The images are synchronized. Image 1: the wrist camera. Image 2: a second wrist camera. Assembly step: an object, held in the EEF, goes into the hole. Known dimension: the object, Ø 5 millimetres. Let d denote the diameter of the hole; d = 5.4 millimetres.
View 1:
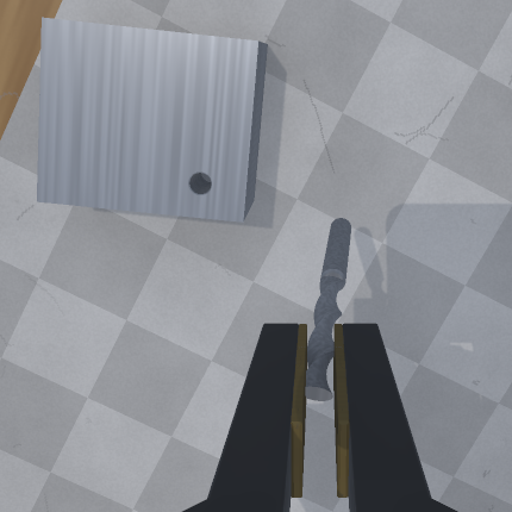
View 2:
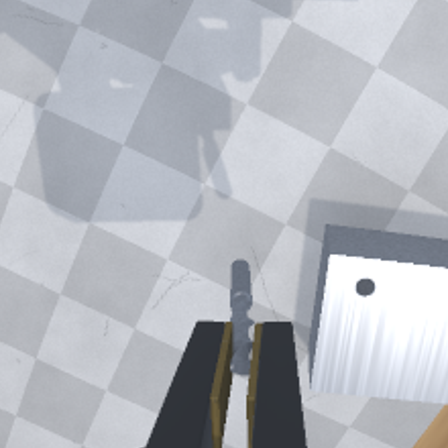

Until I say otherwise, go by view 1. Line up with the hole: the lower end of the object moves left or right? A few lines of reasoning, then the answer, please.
Leading end at [341, 227], hole at [200, 183]
Gap along the axis ≈ 8.8 mm
Pushed straight in, it lands at [340, 218]
Its miss has a component of 139.4 px right
Scale that way ≈ 3.98 px/mm
Offset = 139.4 / 3.98 = 35.0 mm
=> left

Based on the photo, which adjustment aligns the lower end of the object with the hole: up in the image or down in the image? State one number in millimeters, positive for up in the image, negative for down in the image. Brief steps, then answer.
Leading end at [341, 227], hole at [200, 183]
Gap along the axis ≈ 8.8 mm
Pushed straight in, it lands at [340, 218]
Its miss has a component of 35.6 px down in the image
Scale that way ≈ 3.89 px/mm
Offset = 35.6 / 3.89 = 9.2 mm
=> 9.2

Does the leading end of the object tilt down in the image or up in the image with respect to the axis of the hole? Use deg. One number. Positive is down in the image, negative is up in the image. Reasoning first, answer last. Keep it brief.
Leading end at [341, 227]
50 mm back along its center line: [325, 328]
If it were straight, that would be at [349, 297]
The difference has a component of 31.3 px down in the image
At about 5.61 px/mm, that's 31.3 / 5.61 = 5.6 mm
Its rear end leans asin(5.6 / 50) = 6° that way, so its leading end points up in the image
=> -6

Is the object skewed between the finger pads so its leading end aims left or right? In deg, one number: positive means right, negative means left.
4
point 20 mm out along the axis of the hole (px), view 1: [184, 199]
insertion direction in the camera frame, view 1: [-0.02, -0.18, 0.98]
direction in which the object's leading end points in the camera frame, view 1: [0.06, -0.29, 0.95]
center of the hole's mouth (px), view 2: [365, 287]
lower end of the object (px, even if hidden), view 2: [240, 267]
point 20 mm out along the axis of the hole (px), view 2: [372, 317]
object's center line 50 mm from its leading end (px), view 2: [242, 331]
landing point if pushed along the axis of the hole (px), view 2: [242, 256]

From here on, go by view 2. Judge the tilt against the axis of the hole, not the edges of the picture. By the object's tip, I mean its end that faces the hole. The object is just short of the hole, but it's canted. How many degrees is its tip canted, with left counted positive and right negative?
+5°
